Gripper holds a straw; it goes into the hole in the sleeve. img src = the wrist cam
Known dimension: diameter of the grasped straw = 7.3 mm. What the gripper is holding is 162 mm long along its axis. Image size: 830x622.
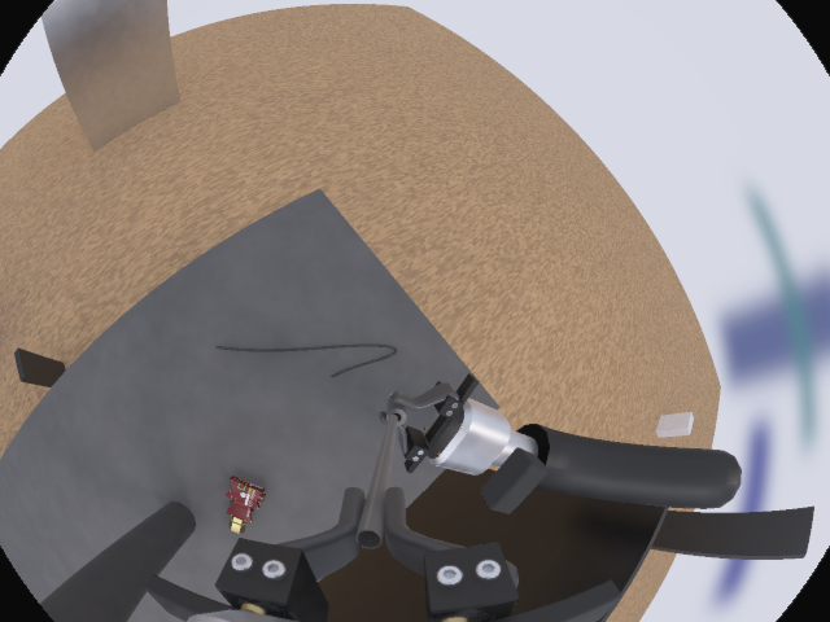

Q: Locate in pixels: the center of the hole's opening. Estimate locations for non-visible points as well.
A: (396, 417)
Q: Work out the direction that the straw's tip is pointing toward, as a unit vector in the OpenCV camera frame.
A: [-0.03, 0.14, 0.99]
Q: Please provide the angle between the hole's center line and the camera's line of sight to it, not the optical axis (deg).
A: 28°
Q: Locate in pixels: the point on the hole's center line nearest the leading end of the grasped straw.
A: (396, 419)
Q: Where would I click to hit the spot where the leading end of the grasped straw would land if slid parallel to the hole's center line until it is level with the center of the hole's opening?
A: (393, 416)
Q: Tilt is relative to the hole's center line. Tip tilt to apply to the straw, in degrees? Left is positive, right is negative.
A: +2°
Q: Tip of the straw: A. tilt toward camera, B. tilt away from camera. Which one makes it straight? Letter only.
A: A
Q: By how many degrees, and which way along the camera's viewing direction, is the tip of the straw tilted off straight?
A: 16° away from the camera
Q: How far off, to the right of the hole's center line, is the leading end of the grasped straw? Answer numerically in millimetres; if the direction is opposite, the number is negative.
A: -2.7
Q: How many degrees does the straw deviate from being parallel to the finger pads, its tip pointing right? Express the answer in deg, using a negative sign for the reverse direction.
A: +1
